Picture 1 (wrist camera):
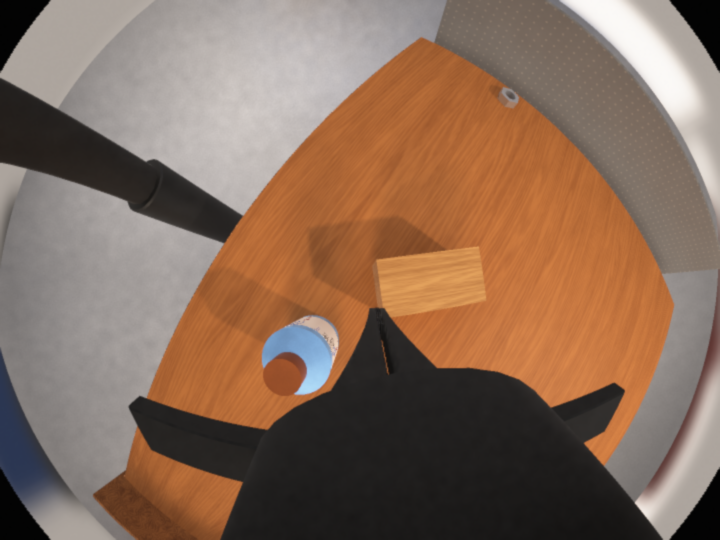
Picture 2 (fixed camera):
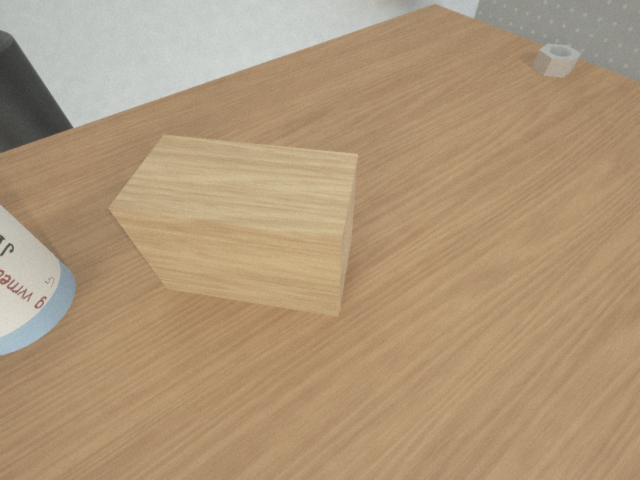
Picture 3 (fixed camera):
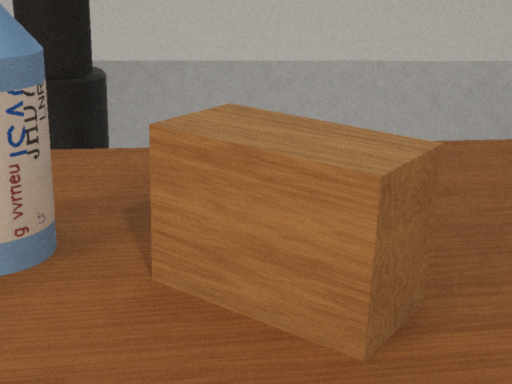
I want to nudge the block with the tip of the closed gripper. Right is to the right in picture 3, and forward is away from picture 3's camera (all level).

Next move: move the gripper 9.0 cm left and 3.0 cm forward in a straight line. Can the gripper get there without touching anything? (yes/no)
yes
